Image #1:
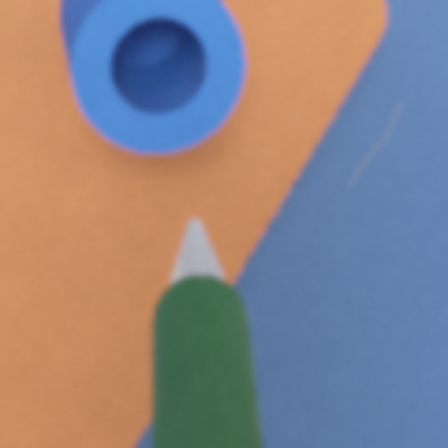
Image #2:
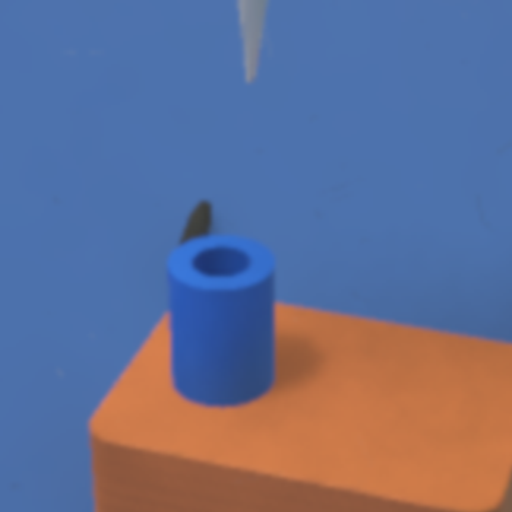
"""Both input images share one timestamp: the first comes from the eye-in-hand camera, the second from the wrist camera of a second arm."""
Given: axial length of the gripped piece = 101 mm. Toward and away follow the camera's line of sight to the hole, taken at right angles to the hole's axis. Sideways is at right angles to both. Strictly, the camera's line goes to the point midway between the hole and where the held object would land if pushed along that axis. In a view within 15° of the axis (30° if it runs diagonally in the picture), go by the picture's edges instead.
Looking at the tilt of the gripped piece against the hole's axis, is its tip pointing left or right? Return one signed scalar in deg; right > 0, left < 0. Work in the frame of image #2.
-1

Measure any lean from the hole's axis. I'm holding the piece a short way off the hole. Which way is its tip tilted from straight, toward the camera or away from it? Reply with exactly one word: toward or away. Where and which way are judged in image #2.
away

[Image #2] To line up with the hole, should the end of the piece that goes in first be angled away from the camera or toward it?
toward

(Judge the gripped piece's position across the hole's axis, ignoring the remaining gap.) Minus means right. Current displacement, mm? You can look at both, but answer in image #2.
-6.3 mm

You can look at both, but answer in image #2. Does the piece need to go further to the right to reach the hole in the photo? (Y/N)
N
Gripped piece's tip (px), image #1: x=194, y=225
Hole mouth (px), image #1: x=158, y=65
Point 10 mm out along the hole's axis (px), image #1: x=167, y=87
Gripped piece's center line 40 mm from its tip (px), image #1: x=204, y=391
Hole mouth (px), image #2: x=221, y=261
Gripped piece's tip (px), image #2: x=250, y=80
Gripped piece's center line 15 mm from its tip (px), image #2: x=252, y=12
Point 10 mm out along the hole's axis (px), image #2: x=220, y=219
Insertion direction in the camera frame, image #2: [-0.03, 0.88, 0.47]
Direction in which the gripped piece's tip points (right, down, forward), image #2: [-0.06, 0.83, 0.56]
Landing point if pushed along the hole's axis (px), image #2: x=251, y=259
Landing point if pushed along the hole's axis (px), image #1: x=155, y=115
